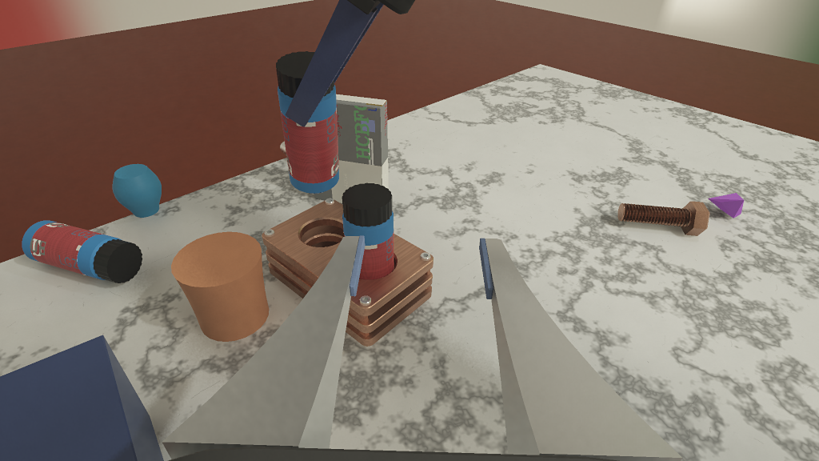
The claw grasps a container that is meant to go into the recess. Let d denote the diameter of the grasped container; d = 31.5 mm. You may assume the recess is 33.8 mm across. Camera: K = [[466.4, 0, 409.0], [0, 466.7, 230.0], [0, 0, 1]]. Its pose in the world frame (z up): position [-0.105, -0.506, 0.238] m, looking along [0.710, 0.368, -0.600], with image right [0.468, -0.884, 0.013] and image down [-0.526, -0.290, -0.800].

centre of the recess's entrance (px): (323, 231)
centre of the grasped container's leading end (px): (314, 179)
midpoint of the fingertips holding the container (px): (304, 109)
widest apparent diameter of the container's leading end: 43 px
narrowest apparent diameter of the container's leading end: 27 px
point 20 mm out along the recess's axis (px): (320, 208)
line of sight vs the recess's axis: 54°
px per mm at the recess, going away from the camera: 0.8
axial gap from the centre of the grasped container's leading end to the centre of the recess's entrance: 46.2 mm
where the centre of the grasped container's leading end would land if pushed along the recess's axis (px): (321, 235)
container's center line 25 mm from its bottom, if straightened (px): (310, 144)
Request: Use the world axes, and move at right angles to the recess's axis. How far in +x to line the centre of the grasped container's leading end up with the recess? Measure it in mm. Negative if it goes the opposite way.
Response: 4.4
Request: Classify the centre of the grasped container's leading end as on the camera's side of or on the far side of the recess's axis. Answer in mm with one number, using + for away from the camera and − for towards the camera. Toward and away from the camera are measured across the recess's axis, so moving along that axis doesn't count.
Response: -4.6
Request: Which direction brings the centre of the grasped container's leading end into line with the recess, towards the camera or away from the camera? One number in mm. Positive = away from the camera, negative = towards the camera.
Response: 4.6
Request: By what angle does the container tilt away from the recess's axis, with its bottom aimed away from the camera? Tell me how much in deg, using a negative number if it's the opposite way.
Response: 10
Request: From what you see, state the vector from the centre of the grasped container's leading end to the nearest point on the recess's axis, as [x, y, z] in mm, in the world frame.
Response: [4.4, 1.9, 0.0]
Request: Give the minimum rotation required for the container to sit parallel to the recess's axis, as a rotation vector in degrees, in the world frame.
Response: [-8, 7, 0]
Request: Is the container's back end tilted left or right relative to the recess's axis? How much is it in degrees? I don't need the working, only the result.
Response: right, 2°
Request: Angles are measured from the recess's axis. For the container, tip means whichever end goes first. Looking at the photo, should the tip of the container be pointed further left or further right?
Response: It should be pointed further right.
